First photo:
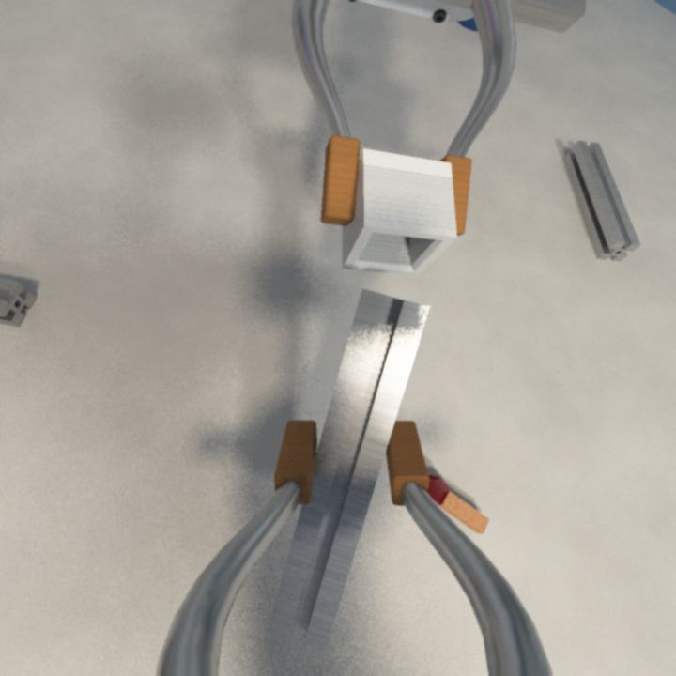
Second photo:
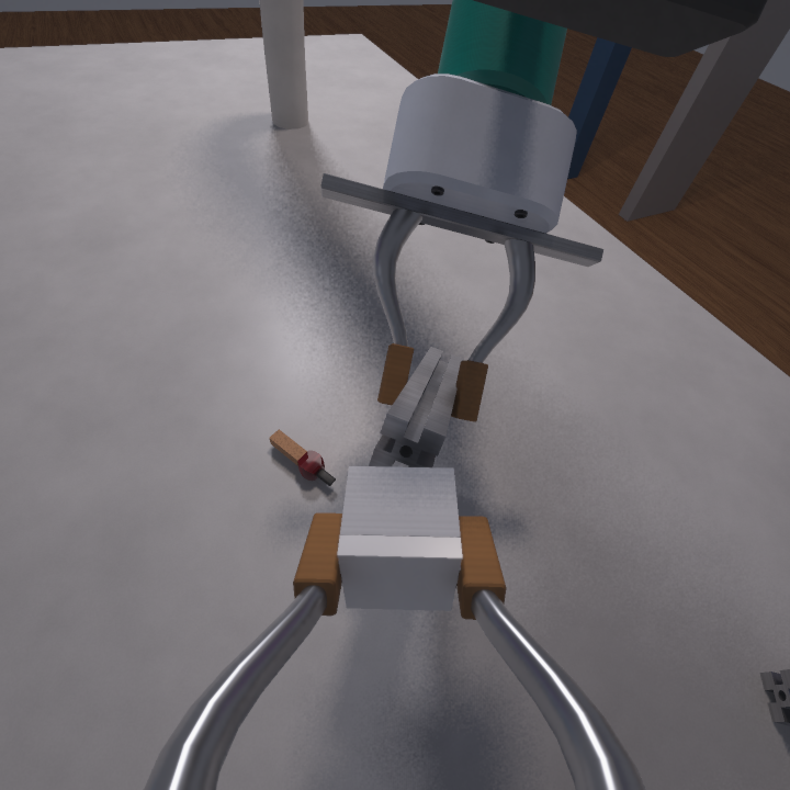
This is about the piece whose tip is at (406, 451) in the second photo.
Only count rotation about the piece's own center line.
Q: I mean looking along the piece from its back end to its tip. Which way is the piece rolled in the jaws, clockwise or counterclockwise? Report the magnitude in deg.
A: 5° counterclockwise
